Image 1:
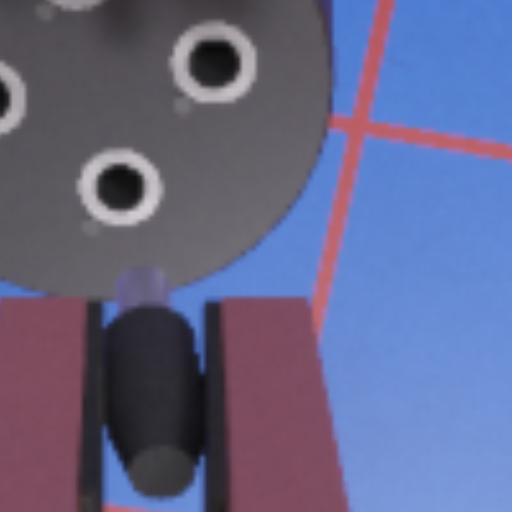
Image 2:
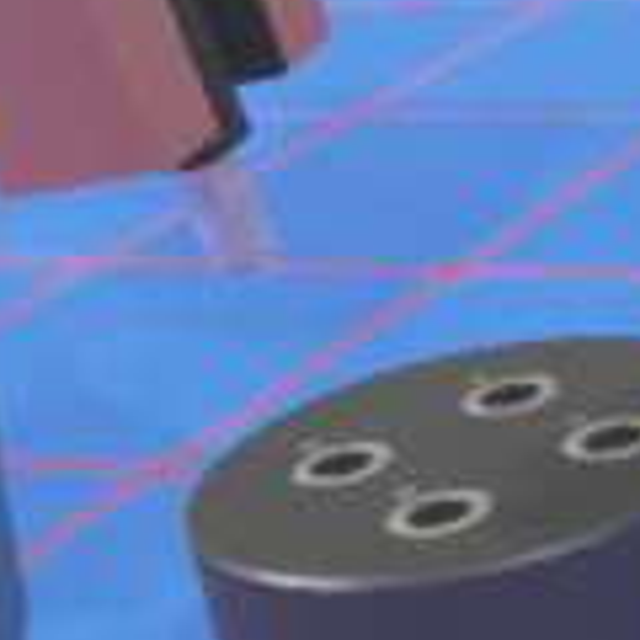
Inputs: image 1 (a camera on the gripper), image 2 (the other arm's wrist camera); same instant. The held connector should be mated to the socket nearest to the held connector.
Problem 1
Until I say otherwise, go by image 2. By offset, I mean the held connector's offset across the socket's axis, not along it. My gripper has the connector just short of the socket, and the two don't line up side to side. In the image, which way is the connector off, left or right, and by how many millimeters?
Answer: Left, 3 mm
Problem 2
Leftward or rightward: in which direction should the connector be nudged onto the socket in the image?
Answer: Rightward
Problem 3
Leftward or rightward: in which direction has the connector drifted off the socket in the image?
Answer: Leftward
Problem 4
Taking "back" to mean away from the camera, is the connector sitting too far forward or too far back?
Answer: too far forward
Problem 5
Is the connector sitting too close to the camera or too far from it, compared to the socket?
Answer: Too close
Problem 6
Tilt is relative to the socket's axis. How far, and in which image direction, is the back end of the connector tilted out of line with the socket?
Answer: 9.2° to the left
